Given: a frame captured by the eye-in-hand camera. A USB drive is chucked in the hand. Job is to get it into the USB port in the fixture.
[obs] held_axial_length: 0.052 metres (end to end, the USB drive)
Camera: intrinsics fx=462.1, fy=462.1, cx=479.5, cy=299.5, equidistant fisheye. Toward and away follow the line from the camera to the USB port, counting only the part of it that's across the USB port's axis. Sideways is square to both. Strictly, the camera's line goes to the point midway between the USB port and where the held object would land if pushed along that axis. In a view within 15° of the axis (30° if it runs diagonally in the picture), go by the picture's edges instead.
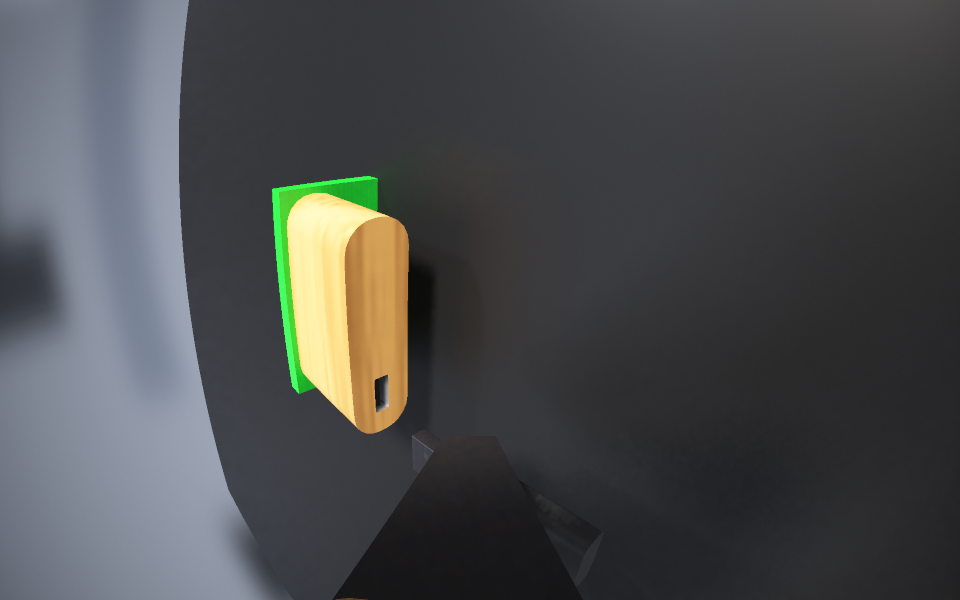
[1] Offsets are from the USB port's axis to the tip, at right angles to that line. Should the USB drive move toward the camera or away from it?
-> away
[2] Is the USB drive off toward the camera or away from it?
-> toward
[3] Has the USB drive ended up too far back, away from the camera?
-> No
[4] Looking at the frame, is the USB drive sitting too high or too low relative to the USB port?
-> Too low
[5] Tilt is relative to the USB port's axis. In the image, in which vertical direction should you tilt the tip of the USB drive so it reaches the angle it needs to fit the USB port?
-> Up
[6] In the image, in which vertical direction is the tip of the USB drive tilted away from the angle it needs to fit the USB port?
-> Down
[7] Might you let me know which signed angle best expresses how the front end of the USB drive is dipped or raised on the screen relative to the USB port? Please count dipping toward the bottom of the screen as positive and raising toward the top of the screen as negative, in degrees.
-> +2.3°
